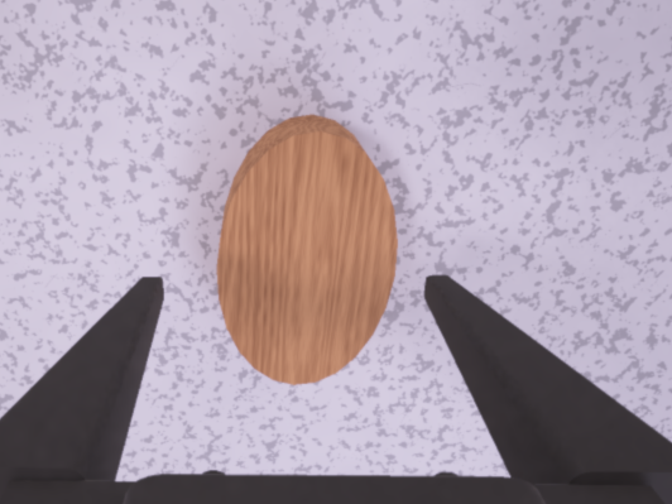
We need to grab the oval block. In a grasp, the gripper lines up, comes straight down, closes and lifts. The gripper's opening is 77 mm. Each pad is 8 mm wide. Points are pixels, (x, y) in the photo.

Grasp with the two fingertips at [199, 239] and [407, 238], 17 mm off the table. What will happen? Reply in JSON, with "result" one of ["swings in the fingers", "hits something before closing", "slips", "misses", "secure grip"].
{"result": "secure grip"}
